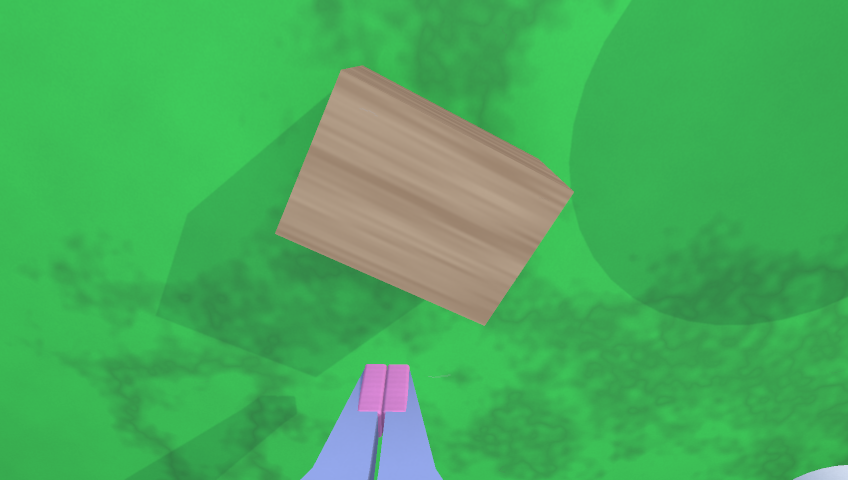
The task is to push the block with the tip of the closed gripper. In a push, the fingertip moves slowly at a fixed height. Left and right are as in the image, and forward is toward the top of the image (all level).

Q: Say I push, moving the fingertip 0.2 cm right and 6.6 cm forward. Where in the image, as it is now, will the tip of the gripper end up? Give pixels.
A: (386, 175)

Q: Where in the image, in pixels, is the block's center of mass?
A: (421, 192)

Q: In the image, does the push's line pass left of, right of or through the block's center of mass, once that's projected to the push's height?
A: Left of it

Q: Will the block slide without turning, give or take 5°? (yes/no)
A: no
